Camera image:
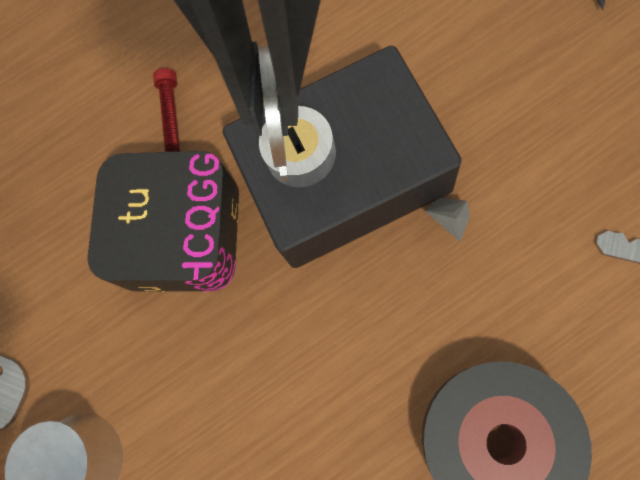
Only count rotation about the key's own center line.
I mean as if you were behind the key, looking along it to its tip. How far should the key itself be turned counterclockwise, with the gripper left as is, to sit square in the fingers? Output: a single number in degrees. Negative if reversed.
-8
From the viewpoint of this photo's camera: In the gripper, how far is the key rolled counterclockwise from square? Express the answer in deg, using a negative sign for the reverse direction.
8
